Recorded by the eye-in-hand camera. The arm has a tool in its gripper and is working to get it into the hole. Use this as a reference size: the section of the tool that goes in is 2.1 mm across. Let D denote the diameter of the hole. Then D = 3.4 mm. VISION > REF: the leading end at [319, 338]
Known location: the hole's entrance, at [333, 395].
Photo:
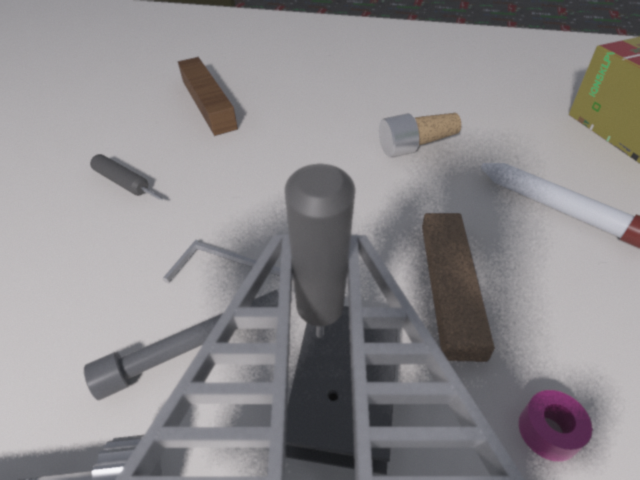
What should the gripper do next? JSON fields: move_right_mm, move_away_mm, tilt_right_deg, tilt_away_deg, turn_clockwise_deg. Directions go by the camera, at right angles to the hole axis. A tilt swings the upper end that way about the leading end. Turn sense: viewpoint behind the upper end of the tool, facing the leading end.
{"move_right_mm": 3.1, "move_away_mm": 2.9, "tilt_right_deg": -2, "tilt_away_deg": 9, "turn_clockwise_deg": 0}
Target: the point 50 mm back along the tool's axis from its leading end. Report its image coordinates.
[319, 224]
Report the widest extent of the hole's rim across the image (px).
10 px
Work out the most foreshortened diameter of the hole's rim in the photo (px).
10 px
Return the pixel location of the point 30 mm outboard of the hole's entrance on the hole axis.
[331, 349]
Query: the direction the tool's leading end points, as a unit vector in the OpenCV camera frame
[0.00, 0.57, 0.82]
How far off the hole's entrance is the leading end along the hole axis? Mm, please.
41.2 mm
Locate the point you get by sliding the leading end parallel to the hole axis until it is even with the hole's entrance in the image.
[324, 404]
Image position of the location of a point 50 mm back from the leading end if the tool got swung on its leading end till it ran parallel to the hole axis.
[309, 190]
